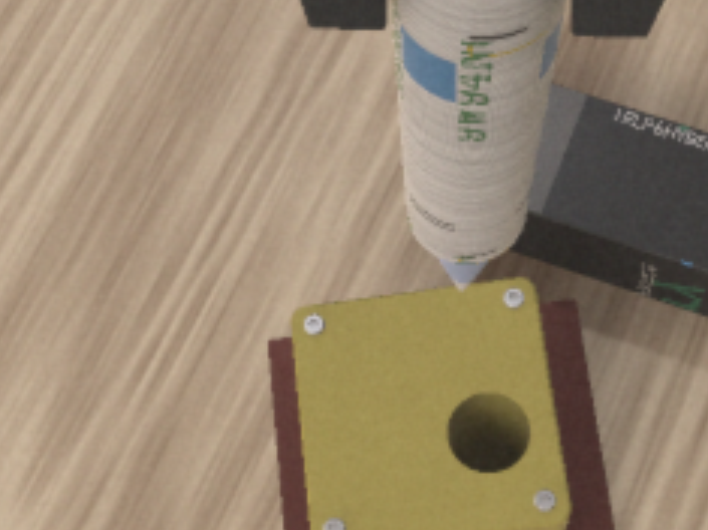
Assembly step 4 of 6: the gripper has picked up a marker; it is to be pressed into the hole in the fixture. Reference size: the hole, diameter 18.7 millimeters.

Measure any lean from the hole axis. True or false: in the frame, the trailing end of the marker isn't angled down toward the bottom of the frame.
False
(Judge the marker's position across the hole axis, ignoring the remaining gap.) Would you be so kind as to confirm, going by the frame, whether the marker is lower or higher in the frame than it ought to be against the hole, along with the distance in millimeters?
Higher, 2.6 mm
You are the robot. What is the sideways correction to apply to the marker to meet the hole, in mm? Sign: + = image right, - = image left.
+3.2 mm
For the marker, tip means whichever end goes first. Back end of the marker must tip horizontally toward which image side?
Left
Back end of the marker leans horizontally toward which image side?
Right
